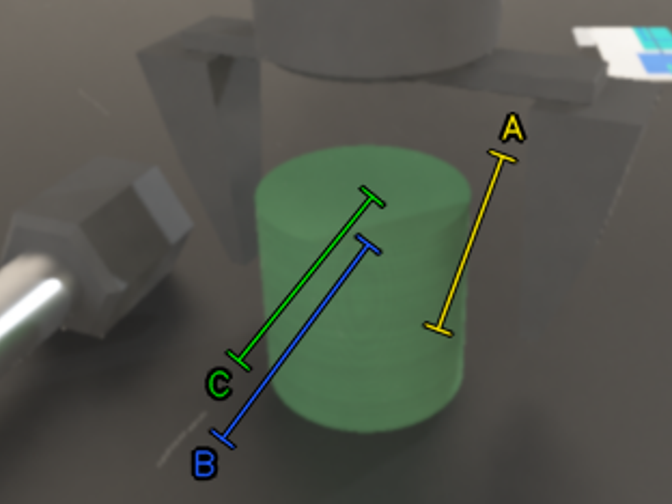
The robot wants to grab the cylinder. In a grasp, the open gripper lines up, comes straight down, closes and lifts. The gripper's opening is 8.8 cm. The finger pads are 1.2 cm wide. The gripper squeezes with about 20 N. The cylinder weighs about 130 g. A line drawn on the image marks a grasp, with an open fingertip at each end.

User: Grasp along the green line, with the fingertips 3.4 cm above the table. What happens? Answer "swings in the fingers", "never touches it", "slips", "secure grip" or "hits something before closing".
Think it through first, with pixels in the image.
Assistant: Open fingertips: [238, 360] and [372, 196]
Way in: clear.
The fingers overlap it by 2.4 cm from their tips.
Width at the pads: 5.5 cm
Once gripped, the pads press on it about 10° from head-on.
Weight: about 130 g
Center of mass: [363, 282], 1.3 cm horizontally from the middle of where it's gripped
The pads can hold that.
Answer: secure grip
